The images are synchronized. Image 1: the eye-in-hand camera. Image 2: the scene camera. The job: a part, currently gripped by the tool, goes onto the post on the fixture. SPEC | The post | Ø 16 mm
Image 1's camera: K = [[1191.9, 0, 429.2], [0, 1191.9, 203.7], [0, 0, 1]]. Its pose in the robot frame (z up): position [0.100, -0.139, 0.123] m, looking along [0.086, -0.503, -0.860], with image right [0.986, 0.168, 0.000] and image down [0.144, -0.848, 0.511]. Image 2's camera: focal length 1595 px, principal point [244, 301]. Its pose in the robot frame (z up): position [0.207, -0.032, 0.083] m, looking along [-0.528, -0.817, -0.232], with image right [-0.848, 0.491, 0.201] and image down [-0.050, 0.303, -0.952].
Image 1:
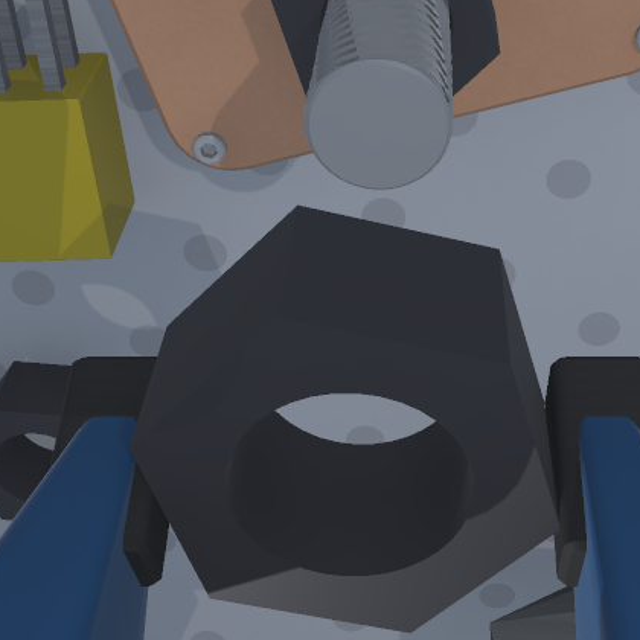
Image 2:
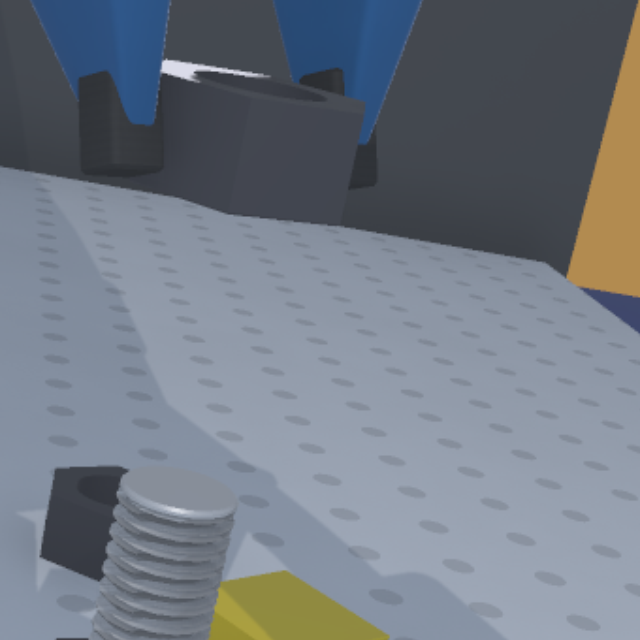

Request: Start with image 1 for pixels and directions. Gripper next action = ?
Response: It's lined up and straight, so push it straight on.
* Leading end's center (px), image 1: [359, 362]
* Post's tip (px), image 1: [378, 128]
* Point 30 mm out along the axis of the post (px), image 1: [364, 293]
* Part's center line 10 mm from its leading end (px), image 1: [353, 452]
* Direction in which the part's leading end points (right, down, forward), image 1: [0.00, -0.51, 0.86]
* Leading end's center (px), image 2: [238, 194]
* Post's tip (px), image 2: [180, 487]
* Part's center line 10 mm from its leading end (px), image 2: [255, 115]
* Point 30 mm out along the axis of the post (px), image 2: [226, 264]
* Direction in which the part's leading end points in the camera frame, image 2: [-0.20, 0.95, 0.23]
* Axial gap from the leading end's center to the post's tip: 38.8 mm
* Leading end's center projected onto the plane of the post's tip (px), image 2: [178, 486]
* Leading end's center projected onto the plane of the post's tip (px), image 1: [378, 131]
